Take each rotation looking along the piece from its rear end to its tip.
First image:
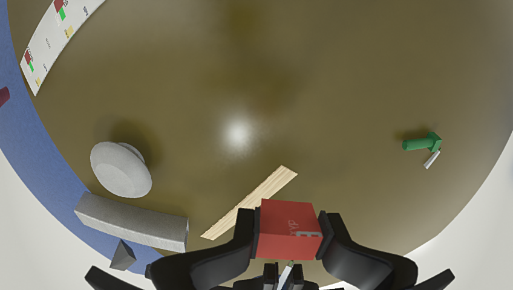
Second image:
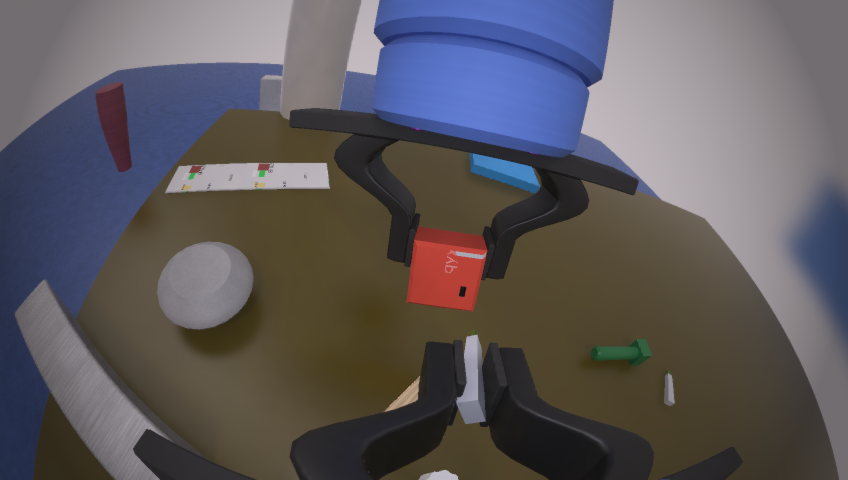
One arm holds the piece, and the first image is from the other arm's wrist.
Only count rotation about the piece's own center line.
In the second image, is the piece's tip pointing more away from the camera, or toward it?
away

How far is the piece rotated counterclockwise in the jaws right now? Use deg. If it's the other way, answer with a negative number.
26.6
